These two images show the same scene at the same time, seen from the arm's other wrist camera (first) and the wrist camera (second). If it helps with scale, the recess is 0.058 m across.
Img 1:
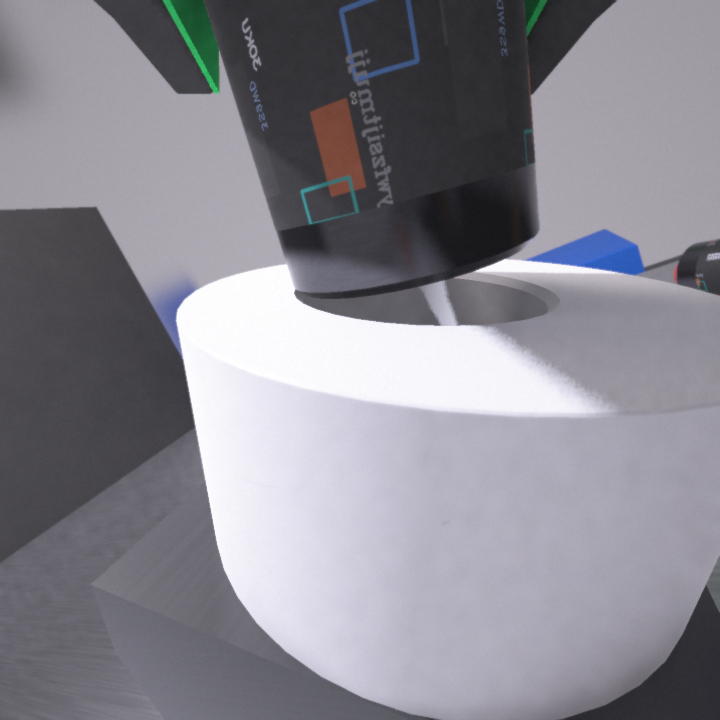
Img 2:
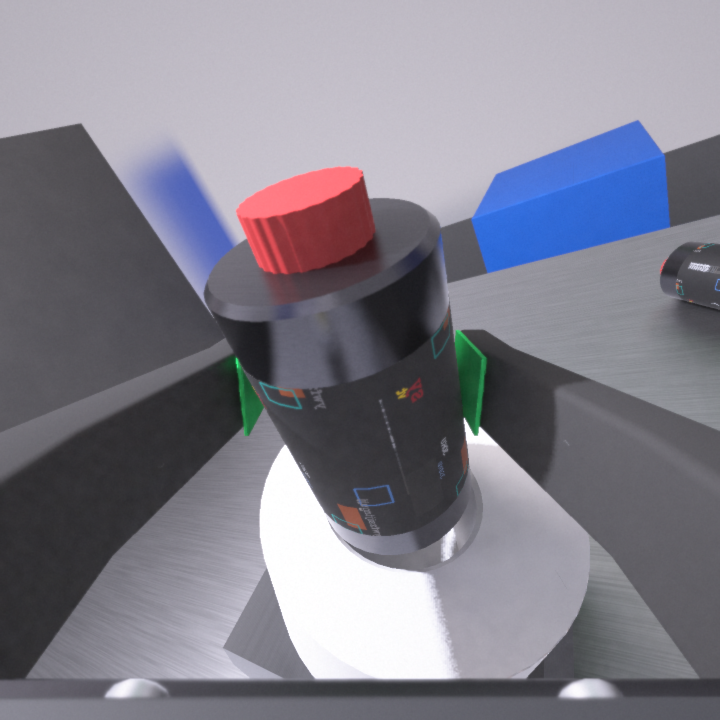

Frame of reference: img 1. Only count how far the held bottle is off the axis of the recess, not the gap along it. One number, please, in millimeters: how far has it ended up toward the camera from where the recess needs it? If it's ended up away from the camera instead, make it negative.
+0.9 mm
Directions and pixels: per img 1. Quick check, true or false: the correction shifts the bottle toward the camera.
False
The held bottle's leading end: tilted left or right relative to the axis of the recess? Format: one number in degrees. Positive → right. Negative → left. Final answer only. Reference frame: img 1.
14
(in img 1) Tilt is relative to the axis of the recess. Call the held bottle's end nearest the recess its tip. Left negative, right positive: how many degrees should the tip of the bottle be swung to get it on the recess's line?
-14°
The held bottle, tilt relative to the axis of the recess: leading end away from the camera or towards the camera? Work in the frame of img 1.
away
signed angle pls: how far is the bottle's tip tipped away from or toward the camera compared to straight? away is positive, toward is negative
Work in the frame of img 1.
+2°
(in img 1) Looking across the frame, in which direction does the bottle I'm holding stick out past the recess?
To the left.
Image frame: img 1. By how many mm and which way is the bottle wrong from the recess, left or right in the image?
2.9 mm left
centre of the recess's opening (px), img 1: [421, 288]
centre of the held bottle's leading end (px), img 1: [410, 262]
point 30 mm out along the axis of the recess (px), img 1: [429, 150]
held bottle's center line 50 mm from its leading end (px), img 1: [360, 1]
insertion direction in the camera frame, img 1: [0.00, 0.92, 0.39]
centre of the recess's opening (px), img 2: [402, 491]
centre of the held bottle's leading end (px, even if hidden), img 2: [395, 483]
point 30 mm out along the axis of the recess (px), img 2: [407, 441]
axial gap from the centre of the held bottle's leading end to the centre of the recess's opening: 6.5 mm
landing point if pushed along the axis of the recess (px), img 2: [394, 492]
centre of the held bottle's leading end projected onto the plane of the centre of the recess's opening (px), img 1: [409, 289]
